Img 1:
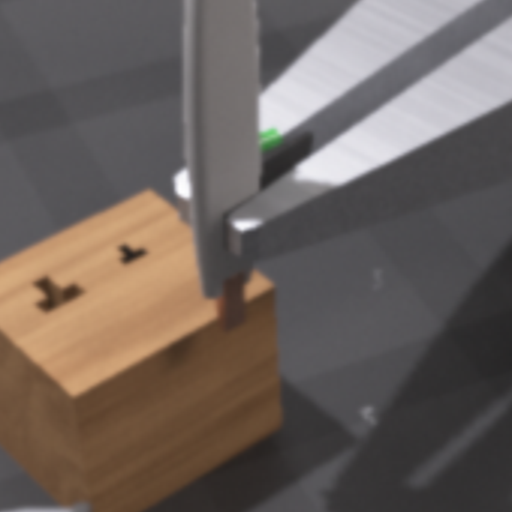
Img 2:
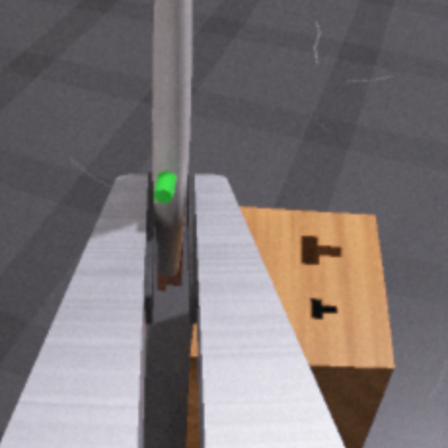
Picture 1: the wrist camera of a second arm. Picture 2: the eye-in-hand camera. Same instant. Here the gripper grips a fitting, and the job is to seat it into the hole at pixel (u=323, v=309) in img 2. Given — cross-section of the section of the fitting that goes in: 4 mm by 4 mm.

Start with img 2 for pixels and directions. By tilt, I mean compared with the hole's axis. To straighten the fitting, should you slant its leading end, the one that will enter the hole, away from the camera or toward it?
toward
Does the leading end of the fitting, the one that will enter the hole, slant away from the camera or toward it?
away
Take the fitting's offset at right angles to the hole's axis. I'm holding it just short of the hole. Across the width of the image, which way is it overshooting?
To the left.
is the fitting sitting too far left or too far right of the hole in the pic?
too far left
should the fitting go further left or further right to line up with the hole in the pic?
further right
